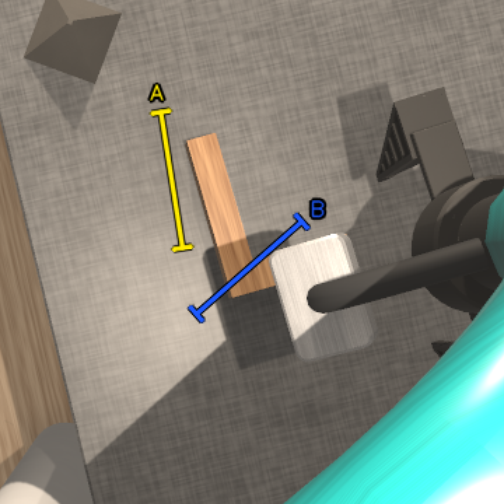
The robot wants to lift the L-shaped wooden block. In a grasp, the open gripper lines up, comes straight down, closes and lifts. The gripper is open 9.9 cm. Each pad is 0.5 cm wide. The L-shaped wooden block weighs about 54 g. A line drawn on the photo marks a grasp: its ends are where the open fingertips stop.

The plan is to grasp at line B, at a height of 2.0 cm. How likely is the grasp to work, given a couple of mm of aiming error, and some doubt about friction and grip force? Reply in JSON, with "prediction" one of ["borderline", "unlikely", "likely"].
{"prediction": "likely"}
